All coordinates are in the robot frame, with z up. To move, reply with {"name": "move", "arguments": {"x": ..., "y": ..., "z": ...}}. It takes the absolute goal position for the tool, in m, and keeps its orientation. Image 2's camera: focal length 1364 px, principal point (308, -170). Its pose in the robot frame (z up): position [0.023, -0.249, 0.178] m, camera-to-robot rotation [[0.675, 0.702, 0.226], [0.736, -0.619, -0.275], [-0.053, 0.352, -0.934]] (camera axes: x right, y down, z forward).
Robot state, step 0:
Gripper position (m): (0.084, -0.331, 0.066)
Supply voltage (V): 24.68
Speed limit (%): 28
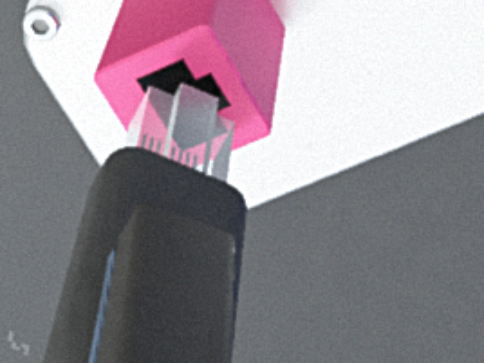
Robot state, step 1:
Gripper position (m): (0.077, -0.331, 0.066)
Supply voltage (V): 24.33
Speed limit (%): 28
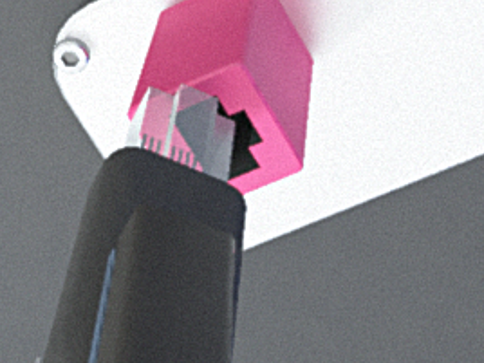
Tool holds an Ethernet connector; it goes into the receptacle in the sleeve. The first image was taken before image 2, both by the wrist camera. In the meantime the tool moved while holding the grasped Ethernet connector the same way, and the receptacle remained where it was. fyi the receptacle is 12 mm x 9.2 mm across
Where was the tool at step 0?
(0.084, -0.331, 0.066)
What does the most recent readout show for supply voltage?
24.33 V
